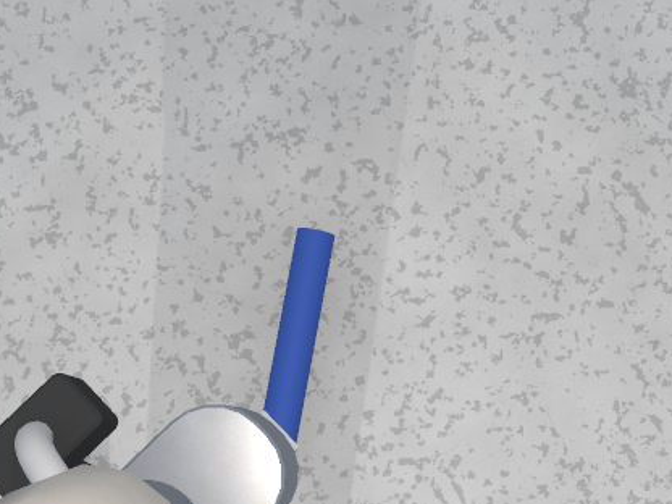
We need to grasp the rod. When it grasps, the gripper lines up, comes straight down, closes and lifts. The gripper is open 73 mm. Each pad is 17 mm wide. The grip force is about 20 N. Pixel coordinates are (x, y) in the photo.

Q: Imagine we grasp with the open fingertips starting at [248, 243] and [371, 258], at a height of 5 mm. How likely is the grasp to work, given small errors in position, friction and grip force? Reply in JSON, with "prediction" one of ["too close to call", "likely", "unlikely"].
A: {"prediction": "likely"}
